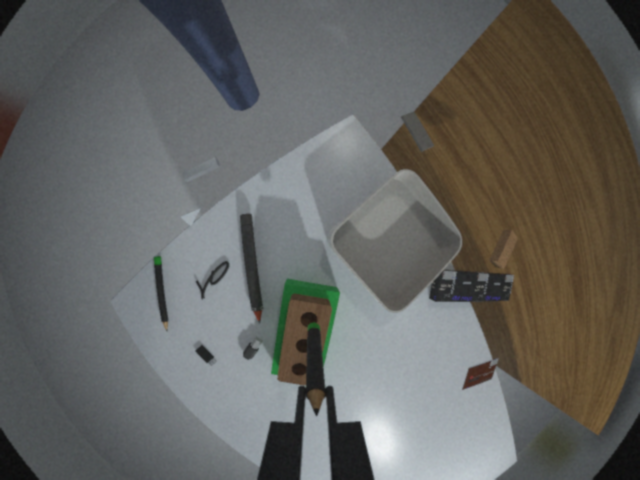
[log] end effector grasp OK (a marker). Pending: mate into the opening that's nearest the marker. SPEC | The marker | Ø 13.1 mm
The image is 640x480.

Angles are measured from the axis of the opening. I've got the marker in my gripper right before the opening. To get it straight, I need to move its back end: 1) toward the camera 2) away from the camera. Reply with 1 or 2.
1

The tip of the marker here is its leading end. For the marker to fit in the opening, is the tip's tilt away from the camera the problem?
No

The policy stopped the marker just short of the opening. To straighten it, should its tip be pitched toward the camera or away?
Its tip should be pitched away from the camera.

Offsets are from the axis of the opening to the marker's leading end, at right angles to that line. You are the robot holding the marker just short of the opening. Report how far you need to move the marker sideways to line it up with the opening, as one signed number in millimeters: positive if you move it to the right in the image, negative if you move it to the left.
-5 mm
